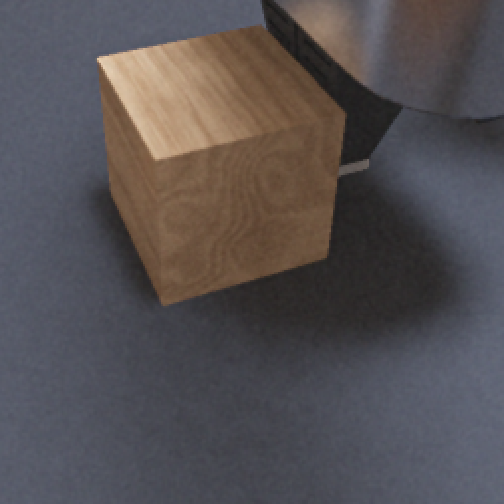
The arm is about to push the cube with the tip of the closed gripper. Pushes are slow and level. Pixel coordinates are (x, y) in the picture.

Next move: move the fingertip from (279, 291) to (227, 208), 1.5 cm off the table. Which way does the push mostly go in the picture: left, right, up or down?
up

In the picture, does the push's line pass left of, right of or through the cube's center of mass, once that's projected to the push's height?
Through it

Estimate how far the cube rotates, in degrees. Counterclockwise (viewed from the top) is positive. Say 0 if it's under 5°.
0
